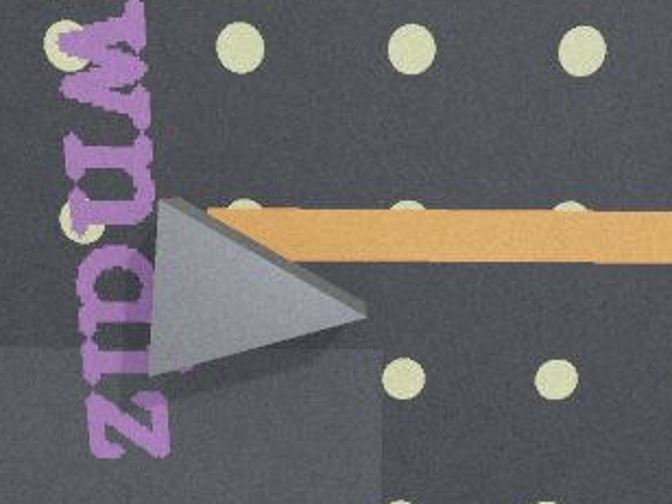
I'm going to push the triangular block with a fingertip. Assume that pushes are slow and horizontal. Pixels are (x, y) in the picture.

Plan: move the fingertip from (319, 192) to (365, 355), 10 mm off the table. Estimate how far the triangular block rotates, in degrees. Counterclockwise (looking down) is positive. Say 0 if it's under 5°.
-29
